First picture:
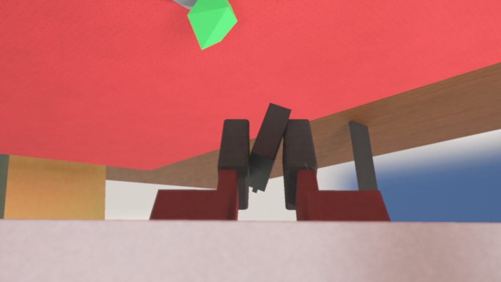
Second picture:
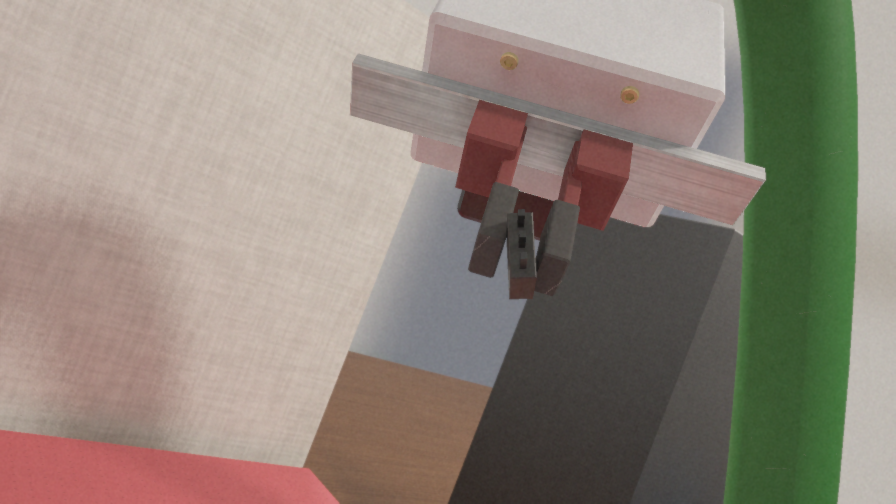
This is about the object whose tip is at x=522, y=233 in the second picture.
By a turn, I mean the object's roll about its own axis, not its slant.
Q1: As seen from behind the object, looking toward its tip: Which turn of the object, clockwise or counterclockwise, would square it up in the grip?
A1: Counterclockwise
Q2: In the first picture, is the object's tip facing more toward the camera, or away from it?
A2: Away
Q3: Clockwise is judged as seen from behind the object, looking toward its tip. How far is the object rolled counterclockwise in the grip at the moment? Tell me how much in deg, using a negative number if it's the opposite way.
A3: -18
